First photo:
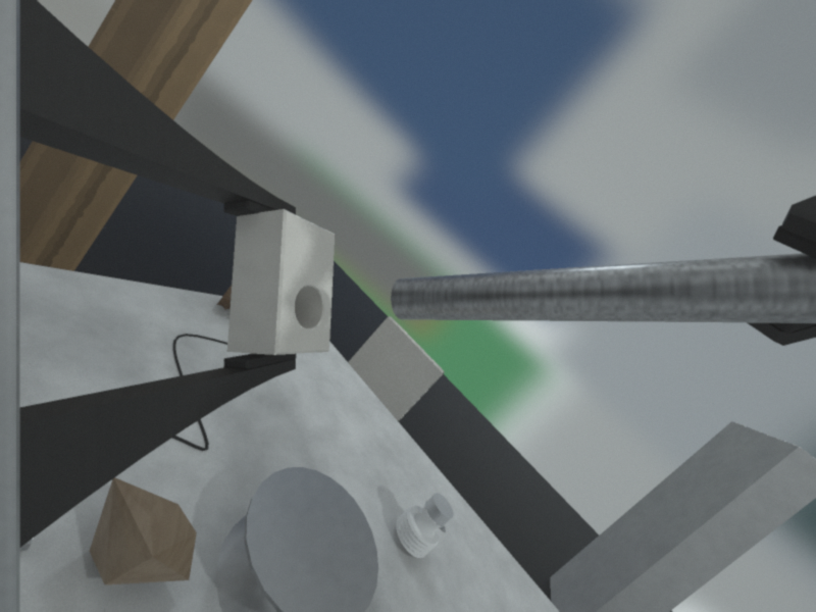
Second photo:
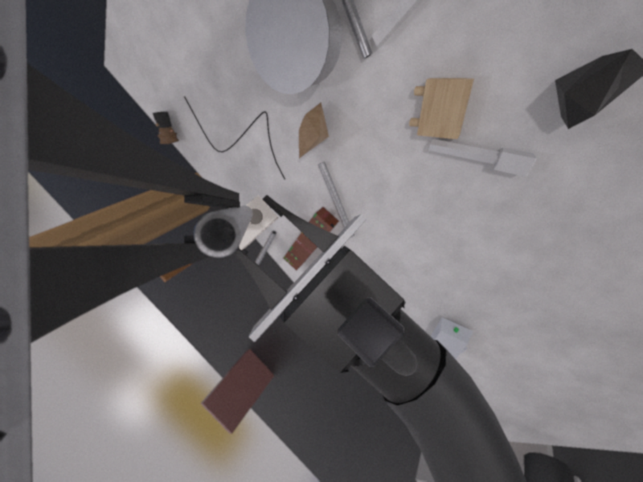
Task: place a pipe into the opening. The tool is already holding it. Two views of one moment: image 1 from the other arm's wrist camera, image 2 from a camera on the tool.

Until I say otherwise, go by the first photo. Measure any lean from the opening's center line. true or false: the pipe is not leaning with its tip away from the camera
false
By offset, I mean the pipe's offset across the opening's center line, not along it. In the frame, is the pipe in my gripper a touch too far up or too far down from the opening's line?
up
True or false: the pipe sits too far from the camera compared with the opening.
True
